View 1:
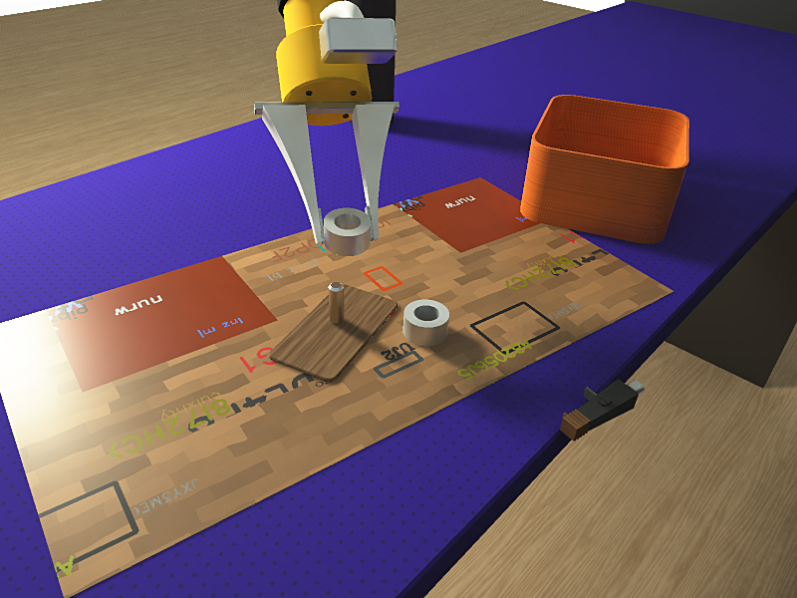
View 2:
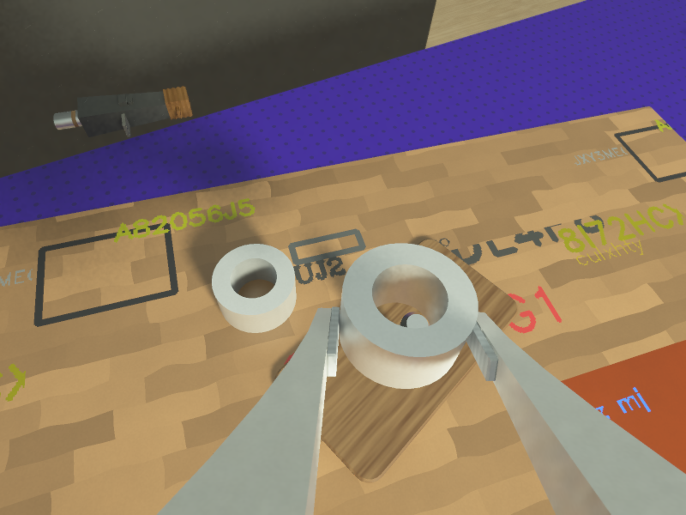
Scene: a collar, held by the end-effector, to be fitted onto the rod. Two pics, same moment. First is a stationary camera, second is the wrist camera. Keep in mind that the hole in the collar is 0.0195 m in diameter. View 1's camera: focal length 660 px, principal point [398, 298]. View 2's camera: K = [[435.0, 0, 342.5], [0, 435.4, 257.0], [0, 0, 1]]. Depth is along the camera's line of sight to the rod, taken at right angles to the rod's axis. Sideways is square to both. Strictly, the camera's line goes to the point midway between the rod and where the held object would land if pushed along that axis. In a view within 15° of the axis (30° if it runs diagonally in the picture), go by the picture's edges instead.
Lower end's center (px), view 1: [347, 241]
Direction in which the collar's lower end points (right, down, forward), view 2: [-0.06, 0.63, 0.77]
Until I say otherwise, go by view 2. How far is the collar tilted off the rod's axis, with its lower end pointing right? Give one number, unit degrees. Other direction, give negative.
3
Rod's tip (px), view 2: [417, 323]
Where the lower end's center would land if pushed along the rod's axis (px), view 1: [347, 272]
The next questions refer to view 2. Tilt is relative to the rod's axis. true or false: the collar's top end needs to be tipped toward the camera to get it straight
true
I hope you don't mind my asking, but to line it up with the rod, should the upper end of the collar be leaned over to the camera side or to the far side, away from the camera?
Camera side
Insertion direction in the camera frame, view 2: [-0.06, 0.54, 0.84]
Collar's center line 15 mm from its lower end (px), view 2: [407, 302]
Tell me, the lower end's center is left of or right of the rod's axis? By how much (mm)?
Left, 4.4 mm
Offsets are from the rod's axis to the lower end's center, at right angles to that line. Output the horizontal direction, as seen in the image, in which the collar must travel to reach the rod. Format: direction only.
right
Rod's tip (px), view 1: [336, 285]
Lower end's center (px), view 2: [398, 331]
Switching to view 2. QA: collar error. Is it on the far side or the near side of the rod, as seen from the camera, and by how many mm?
Near side, 18.6 mm
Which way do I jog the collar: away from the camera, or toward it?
away
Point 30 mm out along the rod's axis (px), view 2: [437, 283]
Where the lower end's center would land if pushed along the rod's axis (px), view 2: [385, 362]
